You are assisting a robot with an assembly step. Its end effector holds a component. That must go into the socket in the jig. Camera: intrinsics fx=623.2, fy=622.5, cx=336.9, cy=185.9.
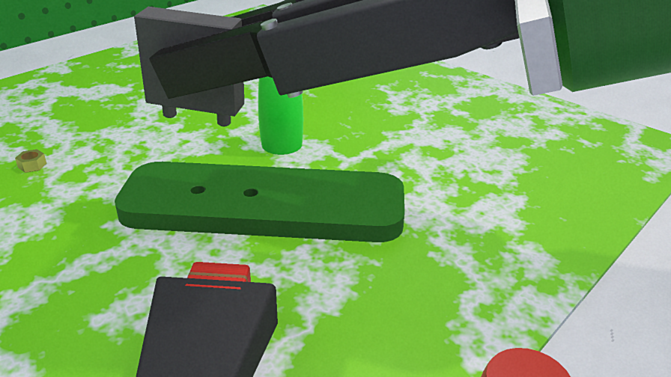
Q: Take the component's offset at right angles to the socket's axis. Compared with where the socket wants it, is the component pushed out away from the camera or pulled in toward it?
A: Pushed out
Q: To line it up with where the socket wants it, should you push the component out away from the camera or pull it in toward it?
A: Pull in
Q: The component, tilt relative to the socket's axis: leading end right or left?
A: left
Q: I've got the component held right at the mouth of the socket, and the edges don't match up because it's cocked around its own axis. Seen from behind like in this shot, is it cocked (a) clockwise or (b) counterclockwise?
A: a
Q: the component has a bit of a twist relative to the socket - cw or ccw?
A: cw
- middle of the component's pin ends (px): (196, 119)
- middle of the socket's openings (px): (224, 190)
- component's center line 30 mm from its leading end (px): (189, 37)
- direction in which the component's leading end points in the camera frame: [-0.05, 0.82, 0.57]
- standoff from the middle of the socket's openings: 29.3 mm
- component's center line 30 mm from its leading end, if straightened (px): (186, 36)
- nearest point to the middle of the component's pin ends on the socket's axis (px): (217, 120)
